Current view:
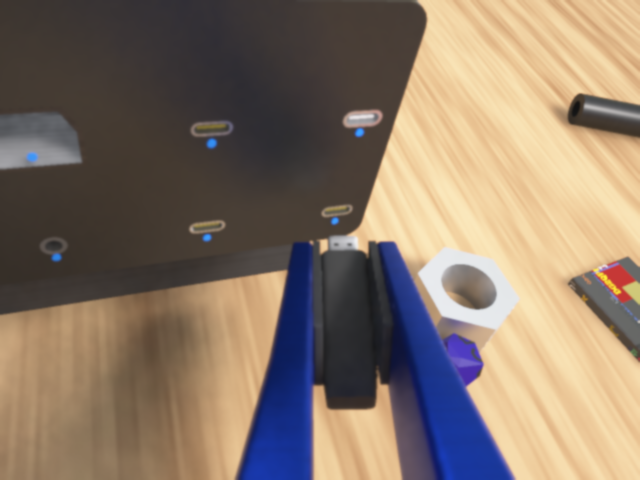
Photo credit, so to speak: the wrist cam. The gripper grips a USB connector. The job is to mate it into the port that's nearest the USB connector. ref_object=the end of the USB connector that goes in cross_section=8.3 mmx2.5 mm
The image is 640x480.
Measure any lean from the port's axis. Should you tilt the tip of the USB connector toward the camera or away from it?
toward

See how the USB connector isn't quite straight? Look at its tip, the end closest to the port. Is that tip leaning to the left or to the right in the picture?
Right

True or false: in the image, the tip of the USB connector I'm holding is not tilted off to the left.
True

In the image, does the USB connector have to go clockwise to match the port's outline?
Yes.

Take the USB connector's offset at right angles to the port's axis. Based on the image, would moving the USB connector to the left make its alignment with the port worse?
Yes

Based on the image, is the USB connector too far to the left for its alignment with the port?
Yes

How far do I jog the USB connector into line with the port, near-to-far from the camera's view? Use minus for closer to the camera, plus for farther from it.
+2.9 mm
